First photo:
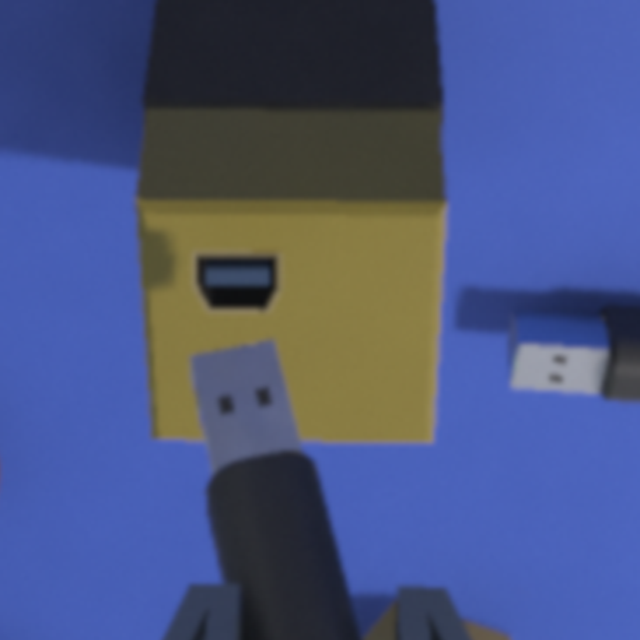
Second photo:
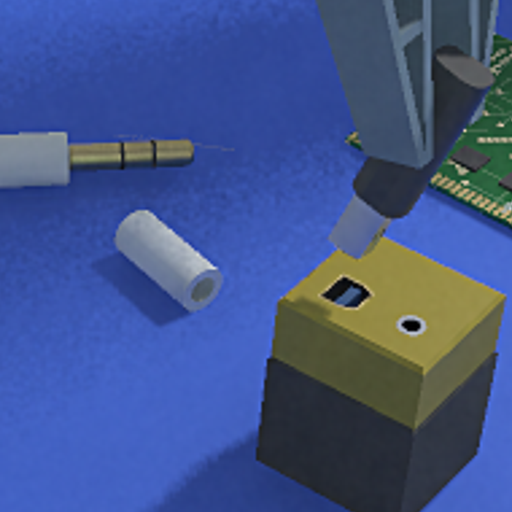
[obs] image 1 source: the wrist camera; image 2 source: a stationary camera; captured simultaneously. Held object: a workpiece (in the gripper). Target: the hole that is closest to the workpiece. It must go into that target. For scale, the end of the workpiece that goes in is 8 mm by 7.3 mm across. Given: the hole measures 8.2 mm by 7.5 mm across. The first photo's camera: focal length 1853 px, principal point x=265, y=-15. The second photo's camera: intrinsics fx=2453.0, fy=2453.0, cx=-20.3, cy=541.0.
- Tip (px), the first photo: x=231, y=364
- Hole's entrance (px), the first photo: x=237, y=282
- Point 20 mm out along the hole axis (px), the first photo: x=228, y=436
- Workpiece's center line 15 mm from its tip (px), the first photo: x=267, y=512
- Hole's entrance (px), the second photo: x=347, y=293
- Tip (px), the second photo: x=350, y=244
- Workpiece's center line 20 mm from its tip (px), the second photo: x=400, y=166
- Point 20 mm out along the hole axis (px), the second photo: x=359, y=213
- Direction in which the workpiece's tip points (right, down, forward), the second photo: [-0.37, 0.66, 0.66]
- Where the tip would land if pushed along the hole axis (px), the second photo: x=344, y=292
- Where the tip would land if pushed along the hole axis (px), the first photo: x=236, y=276
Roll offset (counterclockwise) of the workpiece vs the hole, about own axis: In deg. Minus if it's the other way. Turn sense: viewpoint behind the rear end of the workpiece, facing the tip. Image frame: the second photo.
0
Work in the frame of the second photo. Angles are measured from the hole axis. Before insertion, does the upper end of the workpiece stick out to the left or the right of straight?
right
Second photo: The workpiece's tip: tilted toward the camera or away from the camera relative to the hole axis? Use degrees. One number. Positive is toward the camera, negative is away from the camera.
5
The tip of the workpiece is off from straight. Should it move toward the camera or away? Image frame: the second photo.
away
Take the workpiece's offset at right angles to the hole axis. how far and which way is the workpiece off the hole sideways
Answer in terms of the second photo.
0.8 mm left
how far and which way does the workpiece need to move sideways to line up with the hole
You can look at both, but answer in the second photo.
0.8 mm right
